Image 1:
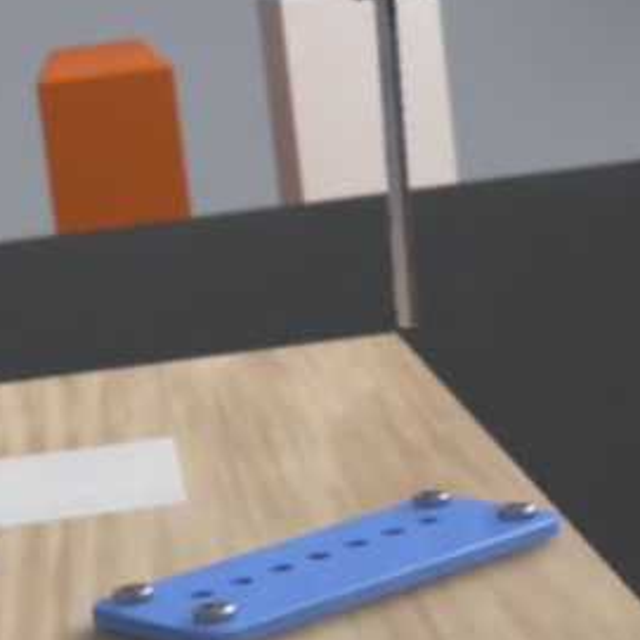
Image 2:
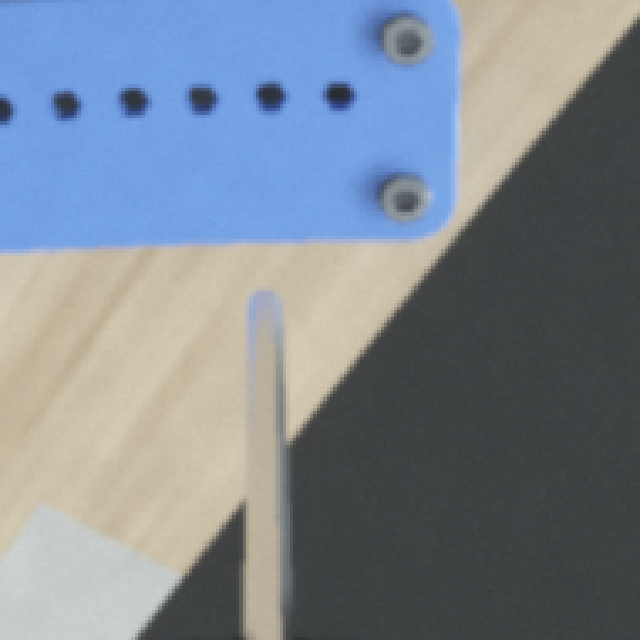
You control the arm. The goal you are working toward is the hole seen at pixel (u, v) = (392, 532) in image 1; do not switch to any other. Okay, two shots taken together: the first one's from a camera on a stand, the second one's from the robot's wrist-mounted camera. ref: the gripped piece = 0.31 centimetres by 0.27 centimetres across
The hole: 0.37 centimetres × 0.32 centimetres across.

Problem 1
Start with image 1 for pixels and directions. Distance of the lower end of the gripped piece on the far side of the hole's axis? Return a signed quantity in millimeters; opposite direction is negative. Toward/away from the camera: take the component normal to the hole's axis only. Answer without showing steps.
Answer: -7.0

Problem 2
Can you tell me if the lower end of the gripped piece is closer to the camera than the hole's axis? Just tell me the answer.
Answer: Yes

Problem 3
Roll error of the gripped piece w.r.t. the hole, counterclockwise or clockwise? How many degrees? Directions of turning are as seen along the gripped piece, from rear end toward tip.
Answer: Clockwise, 1.5°

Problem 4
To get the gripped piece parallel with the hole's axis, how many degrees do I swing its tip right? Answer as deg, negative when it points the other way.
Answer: 2.0

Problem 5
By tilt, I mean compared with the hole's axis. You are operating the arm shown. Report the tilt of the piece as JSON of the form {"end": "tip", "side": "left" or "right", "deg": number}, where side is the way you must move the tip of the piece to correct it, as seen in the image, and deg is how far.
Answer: {"end": "tip", "side": "right", "deg": 2.0}

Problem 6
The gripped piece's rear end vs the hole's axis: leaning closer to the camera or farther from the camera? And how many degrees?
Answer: Closer, 1.8°

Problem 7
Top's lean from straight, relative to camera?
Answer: 1.8° toward the camera.

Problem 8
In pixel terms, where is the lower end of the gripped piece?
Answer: (408, 325)

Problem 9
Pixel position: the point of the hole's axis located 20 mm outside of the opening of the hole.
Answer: (377, 394)

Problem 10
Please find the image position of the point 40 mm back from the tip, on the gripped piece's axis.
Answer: (386, 31)

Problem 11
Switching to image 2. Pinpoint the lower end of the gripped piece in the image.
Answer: (265, 302)

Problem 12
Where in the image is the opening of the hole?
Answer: (270, 97)

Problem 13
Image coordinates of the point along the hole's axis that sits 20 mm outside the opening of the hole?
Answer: (270, 168)

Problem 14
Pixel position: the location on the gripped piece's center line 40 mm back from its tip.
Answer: (268, 592)

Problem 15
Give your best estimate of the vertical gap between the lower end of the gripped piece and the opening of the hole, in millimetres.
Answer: 30.3 mm

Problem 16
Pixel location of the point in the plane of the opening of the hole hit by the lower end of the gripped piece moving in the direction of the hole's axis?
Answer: (265, 175)

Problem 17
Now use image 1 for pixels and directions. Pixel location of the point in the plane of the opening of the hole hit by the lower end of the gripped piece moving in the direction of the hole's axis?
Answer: (431, 540)

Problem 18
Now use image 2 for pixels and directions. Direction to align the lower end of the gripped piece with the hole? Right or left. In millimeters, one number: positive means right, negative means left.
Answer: 0.4
